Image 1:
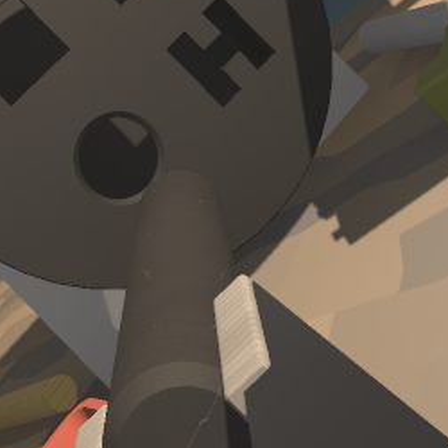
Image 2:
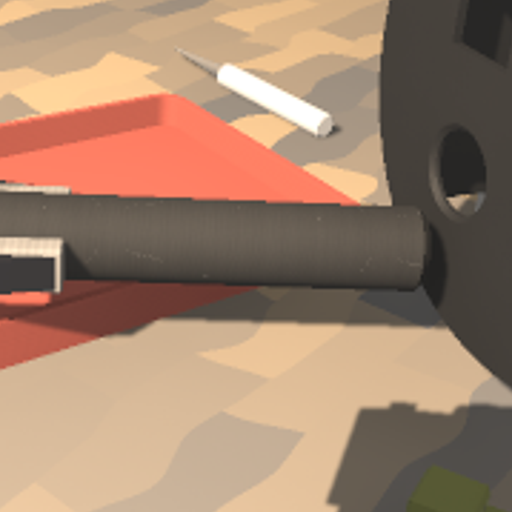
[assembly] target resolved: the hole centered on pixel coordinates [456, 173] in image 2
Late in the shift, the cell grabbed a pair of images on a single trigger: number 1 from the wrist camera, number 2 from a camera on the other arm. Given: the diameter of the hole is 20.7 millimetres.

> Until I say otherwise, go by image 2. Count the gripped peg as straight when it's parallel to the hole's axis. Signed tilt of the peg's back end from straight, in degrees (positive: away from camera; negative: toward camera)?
+17°
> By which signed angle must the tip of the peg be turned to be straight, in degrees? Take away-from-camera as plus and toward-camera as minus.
+17°
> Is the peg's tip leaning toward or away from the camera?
It's leaning toward the camera.
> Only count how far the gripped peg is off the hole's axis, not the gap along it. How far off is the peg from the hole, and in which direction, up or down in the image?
16.7 mm down
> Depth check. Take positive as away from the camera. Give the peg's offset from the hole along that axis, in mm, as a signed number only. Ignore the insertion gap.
+9.1
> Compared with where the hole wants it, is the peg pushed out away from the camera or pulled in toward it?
Pushed out
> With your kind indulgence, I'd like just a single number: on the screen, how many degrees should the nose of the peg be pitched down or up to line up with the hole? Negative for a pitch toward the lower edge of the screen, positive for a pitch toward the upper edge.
+10°
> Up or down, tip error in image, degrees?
Down 10°
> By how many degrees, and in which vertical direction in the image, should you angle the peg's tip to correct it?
10° up
